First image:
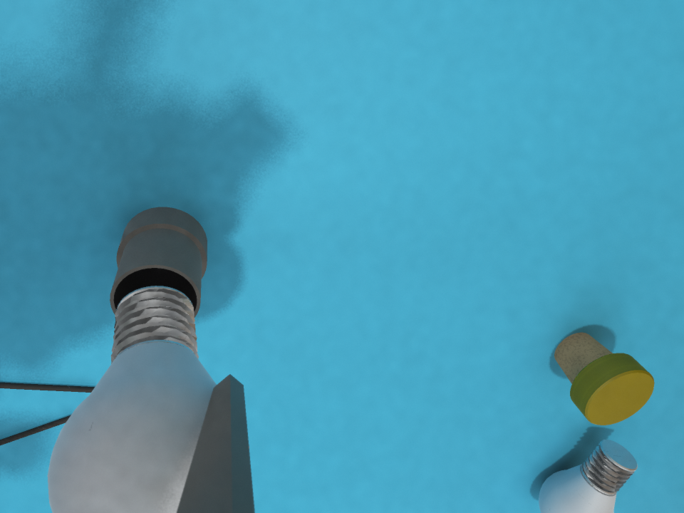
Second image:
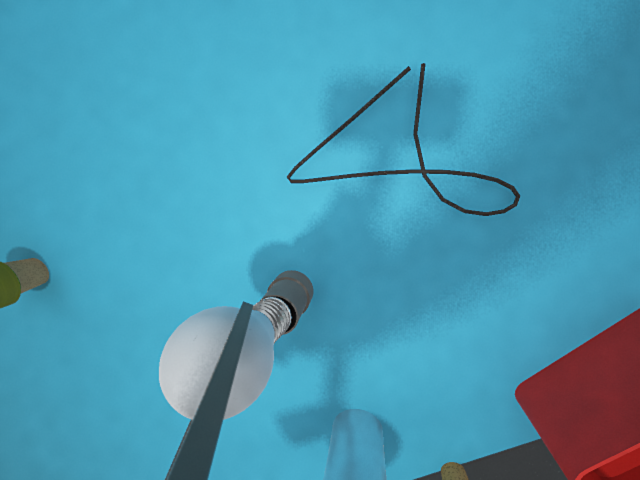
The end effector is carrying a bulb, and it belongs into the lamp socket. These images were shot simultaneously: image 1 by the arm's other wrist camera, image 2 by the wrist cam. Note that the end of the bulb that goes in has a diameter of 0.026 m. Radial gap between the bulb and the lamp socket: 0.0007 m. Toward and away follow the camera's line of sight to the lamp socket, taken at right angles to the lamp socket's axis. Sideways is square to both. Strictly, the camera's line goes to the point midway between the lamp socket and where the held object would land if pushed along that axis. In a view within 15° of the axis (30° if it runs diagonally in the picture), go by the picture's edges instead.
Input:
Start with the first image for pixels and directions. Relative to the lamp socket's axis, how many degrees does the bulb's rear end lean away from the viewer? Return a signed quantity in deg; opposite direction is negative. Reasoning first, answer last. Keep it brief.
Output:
Leading end at x=155, y=311
50 mm back along its center line: x=155, y=440
If it were straight, that would be at x=137, y=425
The difference has a component of 17.3 px away from the viewer
At about 2.65 px/mm, that's 17.3 / 2.65 = 6.5 mm
Its rear end leans asin(6.5 / 50) = 7° that way, so its leading end points toward the viewer
So: 7
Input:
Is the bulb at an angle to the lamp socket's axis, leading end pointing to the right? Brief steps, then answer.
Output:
Leading end at x=155, y=311
50 mm back along its center line: x=155, y=440
If it were straight, that would be at x=137, y=425
The difference has a component of 20.8 px to the right
At about 3.99 px/mm, that's 20.8 / 3.99 = 5.2 mm
Its rear end leans asin(5.2 / 50) = 6° that way, so its leading end points to the left
So: No
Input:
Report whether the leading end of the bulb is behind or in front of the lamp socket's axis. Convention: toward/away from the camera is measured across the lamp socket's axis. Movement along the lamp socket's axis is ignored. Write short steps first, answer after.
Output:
The first image: leading end at x=155, y=311, lamp socket at x=156, y=301
The second image: leading end at x=273, y=315, lamp socket at x=276, y=315
Let g be the gap along the axis, d the offset away from the first image's camera, and s the offset to the right in the first image
s ≈ 0.4 mm
In the first image it looks 3.5 mm out along the axis: 0.58 g + 0.81 d = 3.5
In the second image it looks 0.8 mm out along the axis: 0.56 g - 0.65 d + 0.51 s = 0.8
Solving: g = 3.3 mm, d = 1.9 mm
So: Behind
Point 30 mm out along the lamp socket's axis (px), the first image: x=146, y=359
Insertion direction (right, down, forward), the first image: [-0.22, -0.50, 0.84]
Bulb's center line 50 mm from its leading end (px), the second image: x=228, y=353
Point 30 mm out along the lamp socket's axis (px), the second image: x=259, y=341
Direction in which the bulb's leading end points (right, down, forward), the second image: [0.25, -0.13, 0.96]
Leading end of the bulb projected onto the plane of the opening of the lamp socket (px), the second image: x=275, y=312
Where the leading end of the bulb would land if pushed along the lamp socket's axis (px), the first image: x=156, y=305
